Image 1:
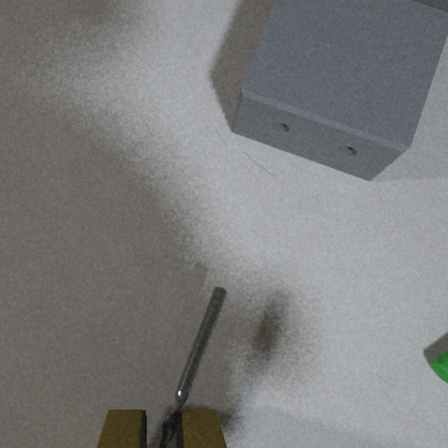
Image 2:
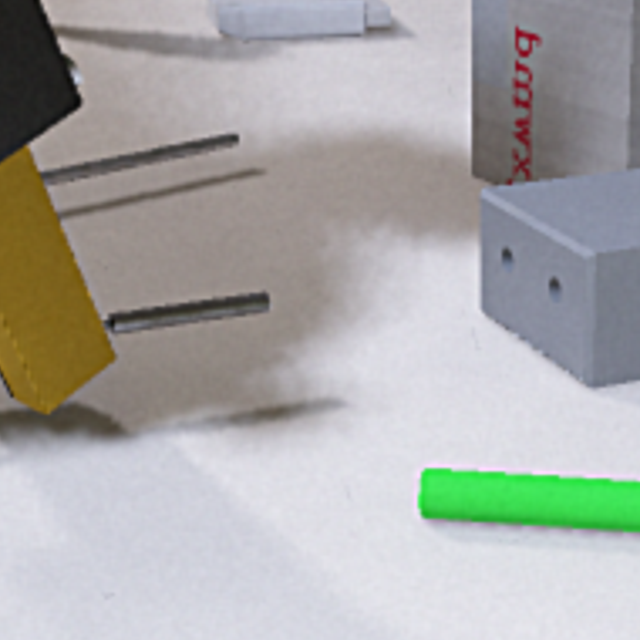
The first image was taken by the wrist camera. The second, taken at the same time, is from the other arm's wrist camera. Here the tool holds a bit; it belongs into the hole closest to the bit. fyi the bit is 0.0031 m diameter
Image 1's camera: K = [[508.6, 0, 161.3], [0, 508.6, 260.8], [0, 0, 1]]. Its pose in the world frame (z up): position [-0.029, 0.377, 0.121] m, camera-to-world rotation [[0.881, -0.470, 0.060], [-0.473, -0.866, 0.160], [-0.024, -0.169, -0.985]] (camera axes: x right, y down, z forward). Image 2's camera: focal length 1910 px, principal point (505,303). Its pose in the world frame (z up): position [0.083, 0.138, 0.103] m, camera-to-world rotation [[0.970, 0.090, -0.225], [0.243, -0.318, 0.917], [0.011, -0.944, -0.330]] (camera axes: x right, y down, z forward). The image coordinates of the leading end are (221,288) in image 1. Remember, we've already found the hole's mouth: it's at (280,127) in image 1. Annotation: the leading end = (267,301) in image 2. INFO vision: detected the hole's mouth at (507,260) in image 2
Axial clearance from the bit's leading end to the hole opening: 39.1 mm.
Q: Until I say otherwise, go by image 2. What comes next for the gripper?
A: Shift the bit 1.1 mm up in the image. Then guide it straight in.
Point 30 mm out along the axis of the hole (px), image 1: (235,248)
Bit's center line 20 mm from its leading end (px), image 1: (188,376)
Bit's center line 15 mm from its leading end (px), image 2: (167,316)
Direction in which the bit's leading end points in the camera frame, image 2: [0.90, -0.14, 0.42]
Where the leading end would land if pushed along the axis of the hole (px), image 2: (508,267)
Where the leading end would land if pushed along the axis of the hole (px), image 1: (281,129)
